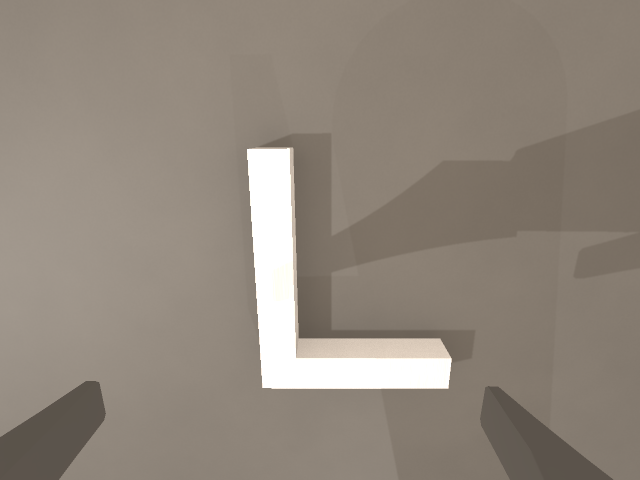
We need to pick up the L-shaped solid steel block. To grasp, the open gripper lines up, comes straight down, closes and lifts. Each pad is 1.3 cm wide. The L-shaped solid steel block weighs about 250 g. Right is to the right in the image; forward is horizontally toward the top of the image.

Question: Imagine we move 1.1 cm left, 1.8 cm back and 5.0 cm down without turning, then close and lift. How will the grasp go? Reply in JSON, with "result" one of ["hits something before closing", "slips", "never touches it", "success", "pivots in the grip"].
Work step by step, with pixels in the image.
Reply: Open fingertips: [157, 347] and [398, 350]
Their height above the table: 0.7 cm
Way in: a finger hits the L-shaped solid steel block at [407, 358].
Answer: {"result": "hits something before closing"}

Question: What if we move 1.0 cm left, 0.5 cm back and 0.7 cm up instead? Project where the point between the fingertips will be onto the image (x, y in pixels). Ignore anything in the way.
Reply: [247, 435]

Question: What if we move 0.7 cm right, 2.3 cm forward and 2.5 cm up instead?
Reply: [313, 396]
